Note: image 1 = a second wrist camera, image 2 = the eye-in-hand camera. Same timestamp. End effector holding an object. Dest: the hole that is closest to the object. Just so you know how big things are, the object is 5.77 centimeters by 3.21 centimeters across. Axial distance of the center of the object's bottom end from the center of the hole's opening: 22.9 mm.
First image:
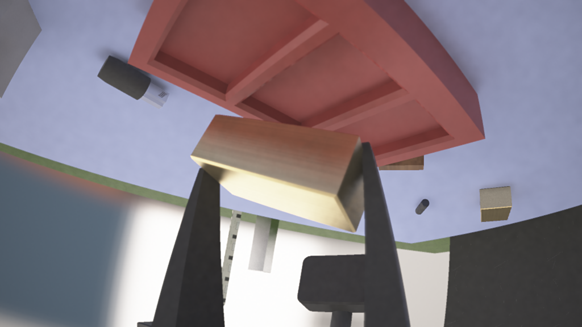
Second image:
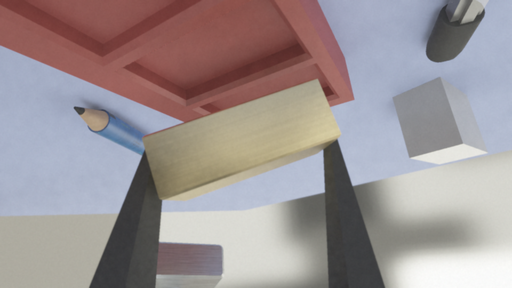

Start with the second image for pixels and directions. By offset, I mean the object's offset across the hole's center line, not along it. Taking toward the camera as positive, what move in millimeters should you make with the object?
1.3 mm

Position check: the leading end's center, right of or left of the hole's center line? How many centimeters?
right, 0.51 cm

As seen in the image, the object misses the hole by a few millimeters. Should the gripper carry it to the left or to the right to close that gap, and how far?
To the left, 5.1 mm

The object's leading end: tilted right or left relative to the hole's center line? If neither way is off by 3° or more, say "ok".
left

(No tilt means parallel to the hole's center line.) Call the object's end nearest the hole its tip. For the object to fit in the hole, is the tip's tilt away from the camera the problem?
No

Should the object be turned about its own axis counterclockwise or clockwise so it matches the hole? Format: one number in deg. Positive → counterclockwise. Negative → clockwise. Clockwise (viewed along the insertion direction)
28

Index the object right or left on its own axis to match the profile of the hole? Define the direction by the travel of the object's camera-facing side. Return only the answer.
left

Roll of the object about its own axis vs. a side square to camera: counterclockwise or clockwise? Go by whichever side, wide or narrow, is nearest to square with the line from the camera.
clockwise
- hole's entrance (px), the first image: [314, 98]
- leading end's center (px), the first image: [293, 147]
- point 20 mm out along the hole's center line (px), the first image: [308, 141]
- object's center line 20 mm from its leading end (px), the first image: [271, 194]
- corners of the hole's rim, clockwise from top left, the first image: [239, 105], [339, 38], [402, 92], [299, 135]
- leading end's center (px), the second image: [234, 119]
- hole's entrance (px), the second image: [215, 64]
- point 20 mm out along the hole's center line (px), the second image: [219, 112]
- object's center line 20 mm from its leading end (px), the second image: [252, 171]
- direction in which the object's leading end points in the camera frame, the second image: [-0.34, -0.92, 0.19]
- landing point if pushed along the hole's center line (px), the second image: [229, 65]
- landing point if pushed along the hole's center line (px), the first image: [301, 97]
